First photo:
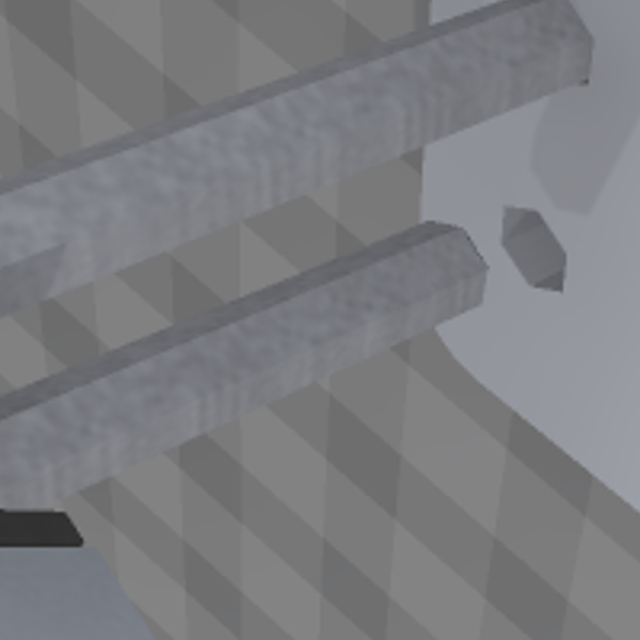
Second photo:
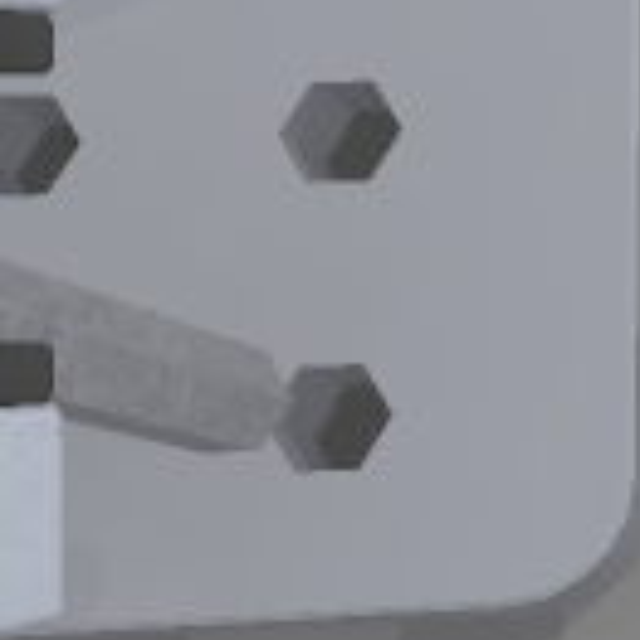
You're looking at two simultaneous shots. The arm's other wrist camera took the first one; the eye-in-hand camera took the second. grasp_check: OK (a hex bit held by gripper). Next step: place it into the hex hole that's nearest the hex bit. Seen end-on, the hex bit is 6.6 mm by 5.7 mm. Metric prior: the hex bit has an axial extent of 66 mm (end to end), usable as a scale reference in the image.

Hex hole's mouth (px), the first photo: (533, 249)
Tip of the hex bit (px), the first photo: (460, 260)
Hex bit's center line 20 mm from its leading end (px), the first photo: (202, 372)
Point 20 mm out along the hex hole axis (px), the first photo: (297, 361)
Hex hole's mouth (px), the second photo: (329, 417)
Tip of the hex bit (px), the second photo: (237, 402)
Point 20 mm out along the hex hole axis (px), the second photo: (173, 365)
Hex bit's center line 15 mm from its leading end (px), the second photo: (96, 361)
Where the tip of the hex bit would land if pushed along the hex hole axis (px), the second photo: (287, 419)
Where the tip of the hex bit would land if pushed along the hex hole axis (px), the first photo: (536, 225)
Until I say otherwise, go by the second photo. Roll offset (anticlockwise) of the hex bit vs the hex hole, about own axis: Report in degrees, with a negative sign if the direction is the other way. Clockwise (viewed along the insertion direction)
-3
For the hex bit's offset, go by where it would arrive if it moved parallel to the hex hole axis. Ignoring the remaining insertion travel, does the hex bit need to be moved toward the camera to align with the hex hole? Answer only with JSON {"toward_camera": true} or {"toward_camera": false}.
{"toward_camera": true}
